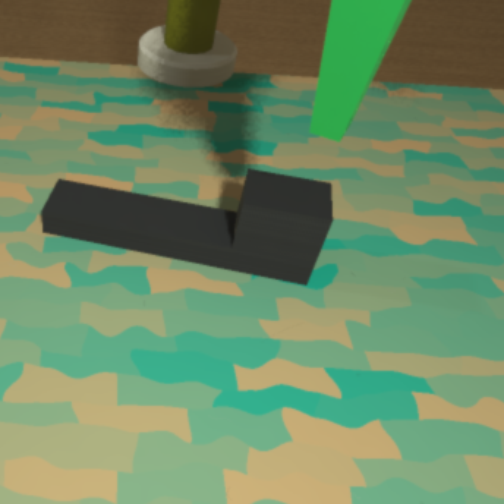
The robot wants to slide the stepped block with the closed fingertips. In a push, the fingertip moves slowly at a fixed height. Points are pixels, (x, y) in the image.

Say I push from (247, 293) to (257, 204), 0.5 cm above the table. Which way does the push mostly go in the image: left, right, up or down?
up

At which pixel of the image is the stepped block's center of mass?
(211, 225)

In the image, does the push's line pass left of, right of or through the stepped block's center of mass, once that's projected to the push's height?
Right of it

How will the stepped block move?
It slides, and turns counterclockwise by about 45° (seen from above).
